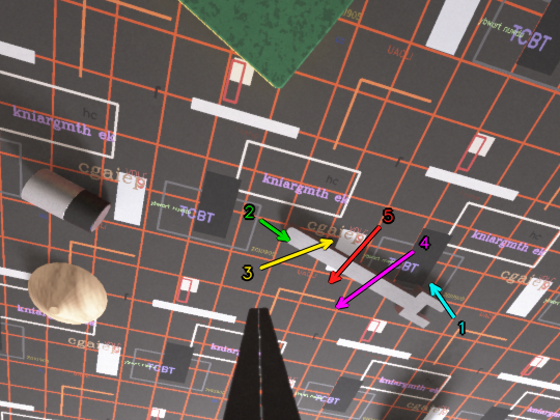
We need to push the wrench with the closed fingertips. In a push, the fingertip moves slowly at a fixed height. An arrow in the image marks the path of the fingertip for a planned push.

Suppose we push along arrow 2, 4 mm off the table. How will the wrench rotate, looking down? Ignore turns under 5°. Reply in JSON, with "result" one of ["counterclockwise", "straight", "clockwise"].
{"result": "straight"}
